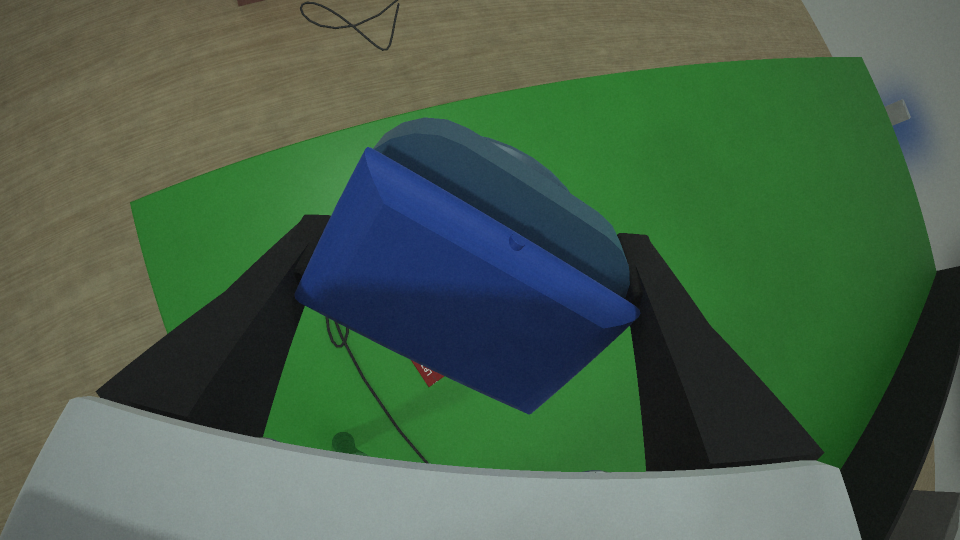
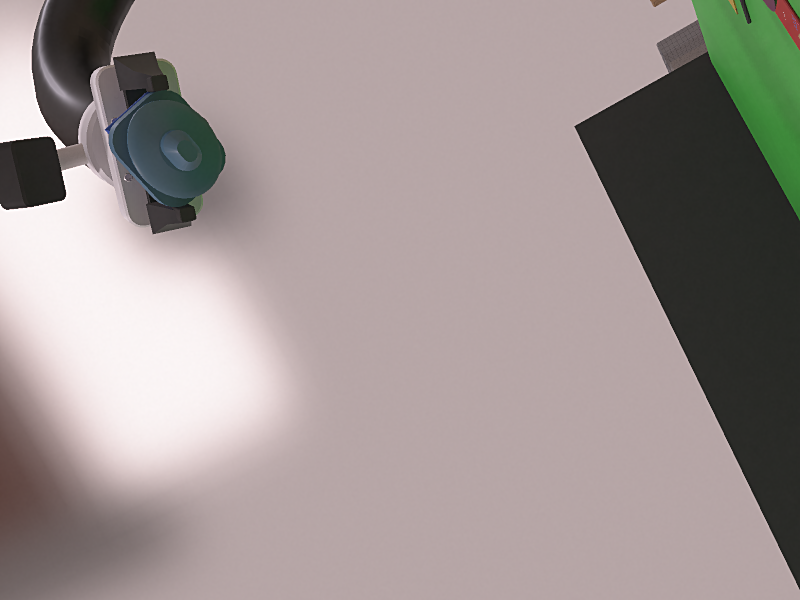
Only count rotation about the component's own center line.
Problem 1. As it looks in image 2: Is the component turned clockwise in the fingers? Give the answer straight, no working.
no
